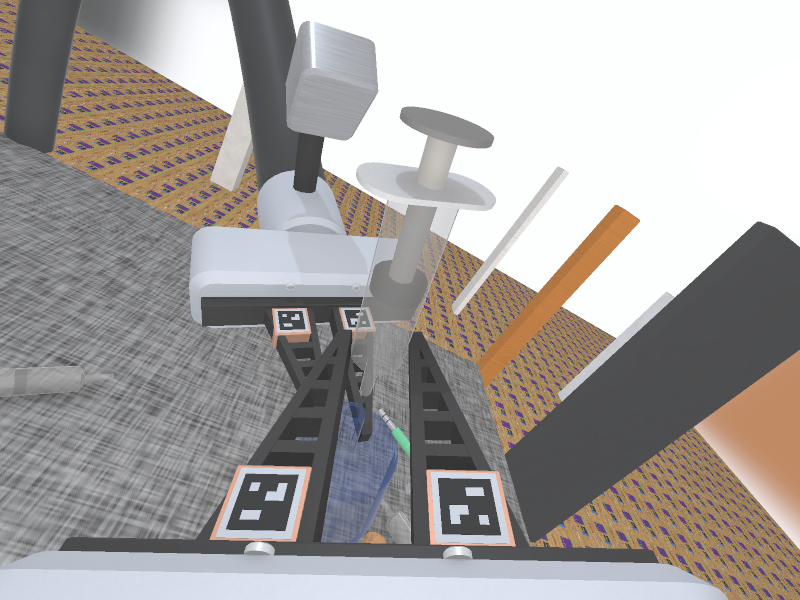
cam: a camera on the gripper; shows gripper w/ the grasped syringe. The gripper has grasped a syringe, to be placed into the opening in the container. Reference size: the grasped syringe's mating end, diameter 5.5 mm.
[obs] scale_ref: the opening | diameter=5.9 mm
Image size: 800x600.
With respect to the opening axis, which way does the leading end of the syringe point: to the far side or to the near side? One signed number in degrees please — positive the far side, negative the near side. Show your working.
Leading end at (365, 391)
50 mm back along its center line: (395, 292)
If it were straight, that would be at (396, 287)
The difference has a component of 4.4 px to the near side
At about 1.66 px/mm, that's 4.4 / 1.66 = 2.7 mm
Its rear end leans asin(2.7 / 50) = 3° that way, so its leading end points to the far side
Answer: +3
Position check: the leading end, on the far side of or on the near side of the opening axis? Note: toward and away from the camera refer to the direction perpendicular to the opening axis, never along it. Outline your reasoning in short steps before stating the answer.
Leading end at (365, 391), opening at (353, 411)
Gap along the axis ≈ 11.0 mm
Pushed straight in, it lands at (359, 409)
Its miss has a component of 4.0 px to the far side
Scale that way ≈ 1.99 px/mm
Offset = 4.0 / 1.99 = 2.0 mm
Answer: Far side
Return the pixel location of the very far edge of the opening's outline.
(355, 406)
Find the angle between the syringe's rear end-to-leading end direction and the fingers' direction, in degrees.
87 degrees
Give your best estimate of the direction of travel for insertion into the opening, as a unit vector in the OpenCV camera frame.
[-0.25, 0.80, 0.55]
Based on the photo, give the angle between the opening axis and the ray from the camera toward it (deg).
39 degrees
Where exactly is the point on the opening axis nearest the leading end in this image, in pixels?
(358, 393)
